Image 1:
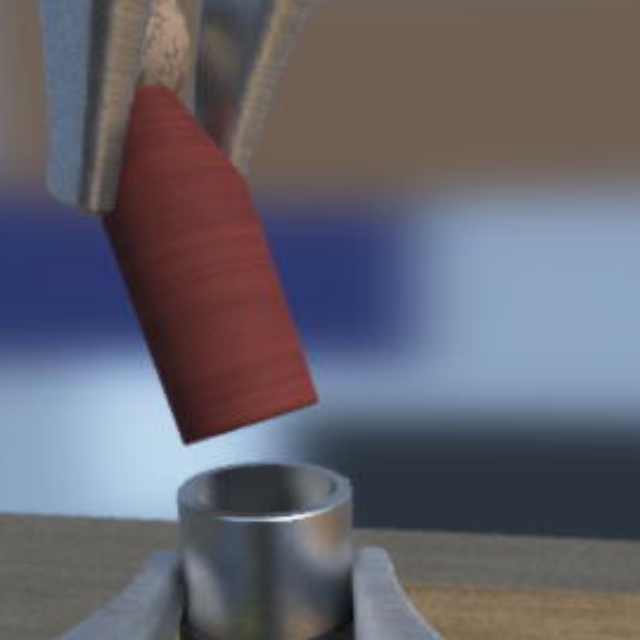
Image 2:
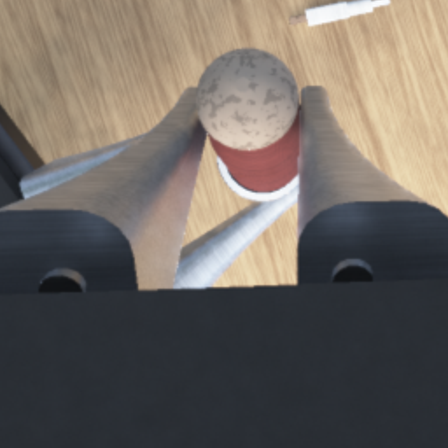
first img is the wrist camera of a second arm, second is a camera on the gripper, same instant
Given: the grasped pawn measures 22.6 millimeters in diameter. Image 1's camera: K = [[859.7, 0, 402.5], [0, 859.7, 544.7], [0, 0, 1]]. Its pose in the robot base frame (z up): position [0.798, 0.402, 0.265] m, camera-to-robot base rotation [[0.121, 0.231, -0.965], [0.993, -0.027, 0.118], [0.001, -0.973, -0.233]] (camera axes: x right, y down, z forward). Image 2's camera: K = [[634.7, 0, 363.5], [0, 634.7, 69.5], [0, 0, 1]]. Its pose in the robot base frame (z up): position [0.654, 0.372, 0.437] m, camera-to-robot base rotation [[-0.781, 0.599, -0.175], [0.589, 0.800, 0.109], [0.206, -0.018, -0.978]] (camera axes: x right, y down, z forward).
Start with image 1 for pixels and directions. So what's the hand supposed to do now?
Swing the grasped pawn's tail end 17° right and 16° to the near side, pivoting on its leading end. Move the grasped pawn 1.6 mm right and 3.6 mm to the near side. Then guide it straight in.
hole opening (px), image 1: (265, 487)
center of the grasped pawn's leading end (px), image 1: (252, 424)
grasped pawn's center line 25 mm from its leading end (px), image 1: (198, 268)
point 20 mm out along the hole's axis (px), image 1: (259, 362)
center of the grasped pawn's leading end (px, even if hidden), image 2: (265, 152)
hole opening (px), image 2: (262, 156)
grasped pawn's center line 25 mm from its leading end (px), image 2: (259, 134)
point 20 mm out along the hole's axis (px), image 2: (255, 173)
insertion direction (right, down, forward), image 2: [-0.06, -0.09, 0.99]
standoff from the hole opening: 9.4 mm
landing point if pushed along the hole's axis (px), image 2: (268, 145)
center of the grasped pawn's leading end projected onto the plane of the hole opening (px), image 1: (255, 480)
